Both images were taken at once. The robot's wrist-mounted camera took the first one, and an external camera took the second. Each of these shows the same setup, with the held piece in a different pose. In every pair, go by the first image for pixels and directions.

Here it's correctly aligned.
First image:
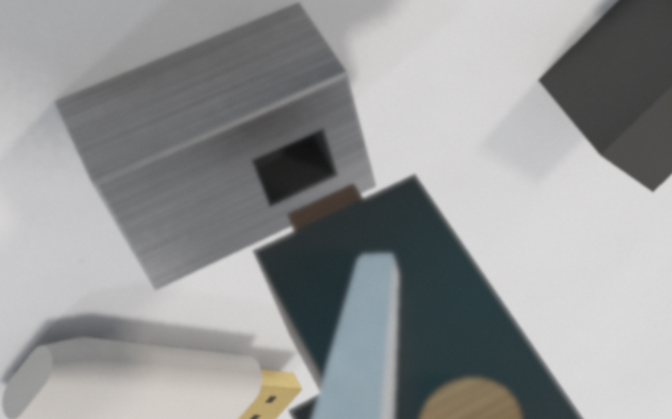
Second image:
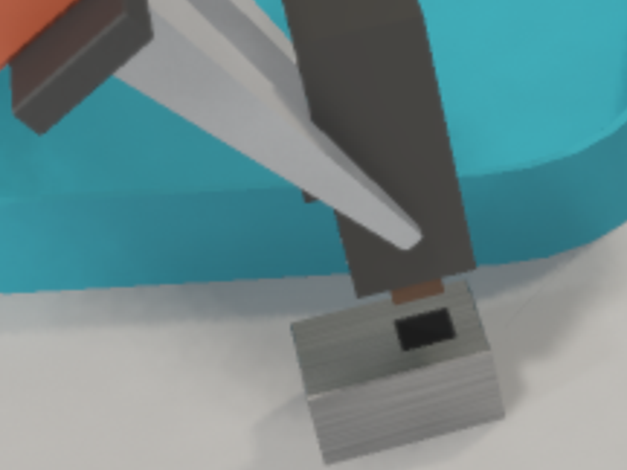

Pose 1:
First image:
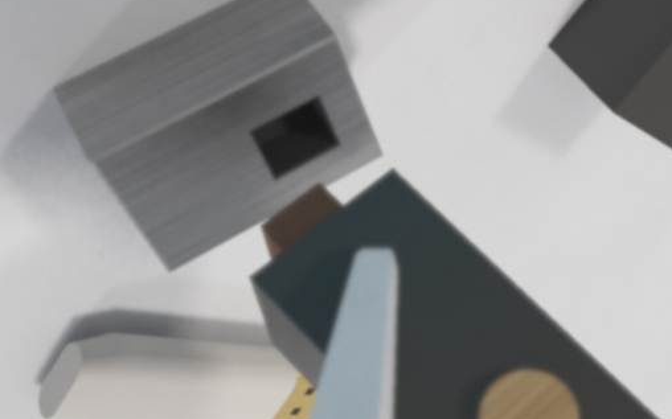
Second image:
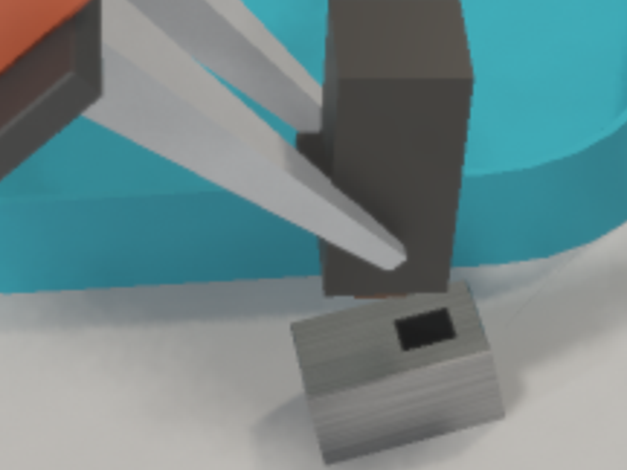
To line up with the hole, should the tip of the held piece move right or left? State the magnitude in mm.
right, 6.3 mm
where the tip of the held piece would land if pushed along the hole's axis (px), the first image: (254,159)

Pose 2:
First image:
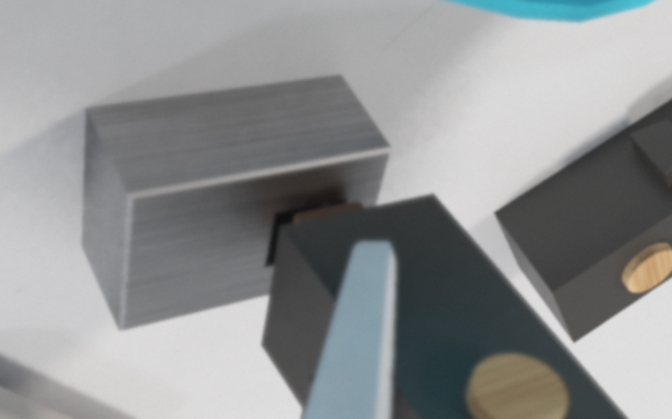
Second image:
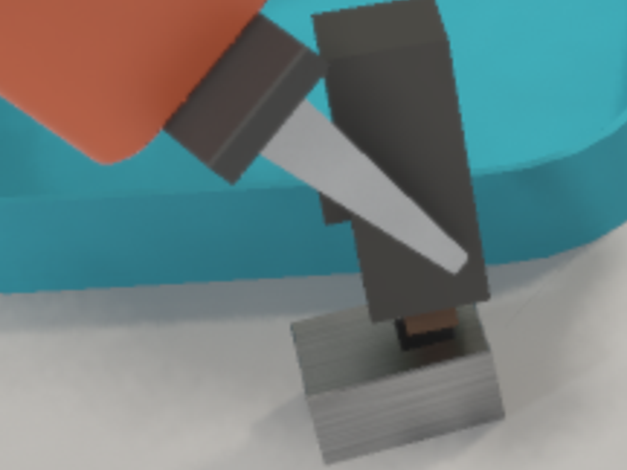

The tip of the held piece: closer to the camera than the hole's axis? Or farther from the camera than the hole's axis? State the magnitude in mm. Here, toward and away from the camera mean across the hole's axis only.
closer, 0.2 mm

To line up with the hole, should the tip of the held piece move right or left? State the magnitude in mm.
left, 1.7 mm
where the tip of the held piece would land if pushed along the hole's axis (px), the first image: (317,226)

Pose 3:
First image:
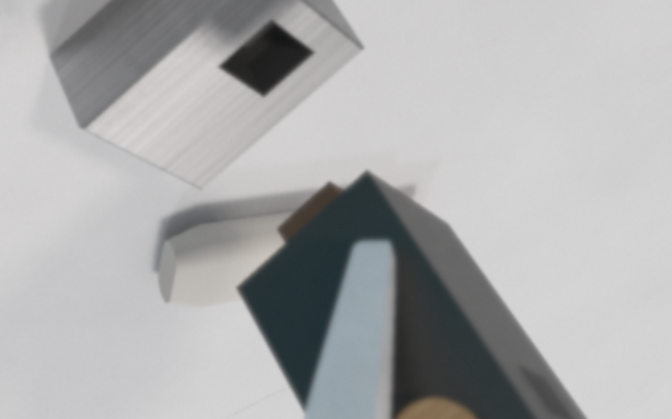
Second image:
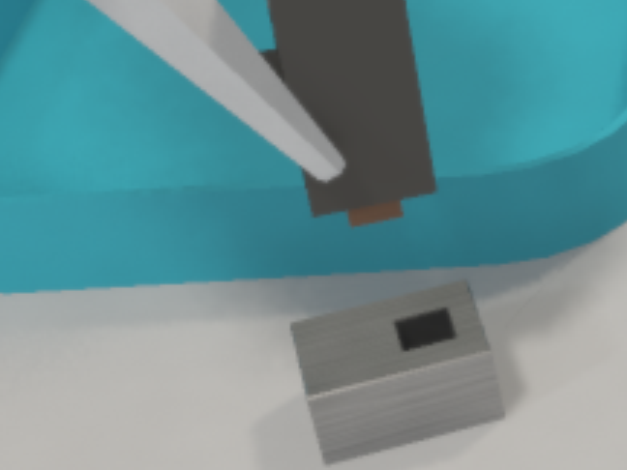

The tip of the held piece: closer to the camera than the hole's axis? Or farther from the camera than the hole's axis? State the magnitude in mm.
farther, 1.3 mm

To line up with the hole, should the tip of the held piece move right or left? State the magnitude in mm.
right, 4.0 mm
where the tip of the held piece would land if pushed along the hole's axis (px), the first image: (246,77)
